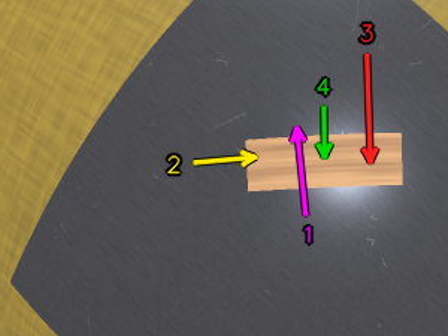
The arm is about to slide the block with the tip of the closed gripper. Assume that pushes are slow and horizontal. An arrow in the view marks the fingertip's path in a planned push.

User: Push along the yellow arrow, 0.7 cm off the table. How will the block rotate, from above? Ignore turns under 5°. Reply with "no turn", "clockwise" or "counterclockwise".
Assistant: no turn
